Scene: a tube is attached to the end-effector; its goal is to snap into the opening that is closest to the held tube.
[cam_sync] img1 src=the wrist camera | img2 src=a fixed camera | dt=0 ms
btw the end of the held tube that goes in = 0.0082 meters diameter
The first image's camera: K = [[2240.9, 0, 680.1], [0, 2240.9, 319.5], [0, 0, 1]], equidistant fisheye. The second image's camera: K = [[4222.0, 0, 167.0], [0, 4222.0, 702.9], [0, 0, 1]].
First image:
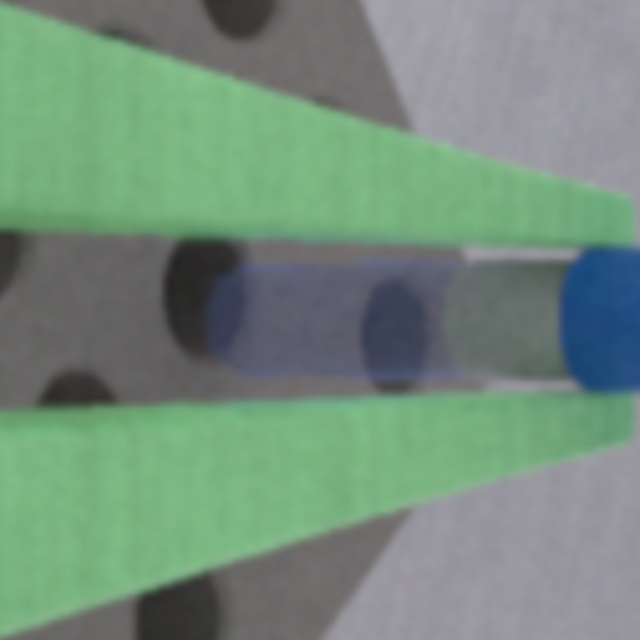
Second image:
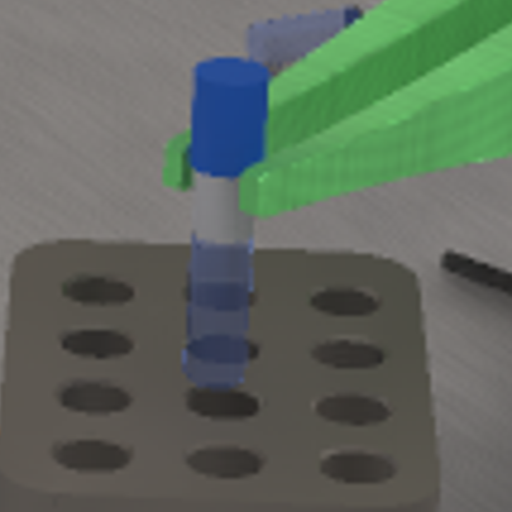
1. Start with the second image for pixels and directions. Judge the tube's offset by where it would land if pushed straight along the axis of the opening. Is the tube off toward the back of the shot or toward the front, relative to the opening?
Toward the back

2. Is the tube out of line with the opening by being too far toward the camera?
No

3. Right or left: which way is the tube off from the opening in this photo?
It's off to the left.

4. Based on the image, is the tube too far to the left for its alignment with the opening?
Yes

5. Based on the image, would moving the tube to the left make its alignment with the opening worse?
Yes
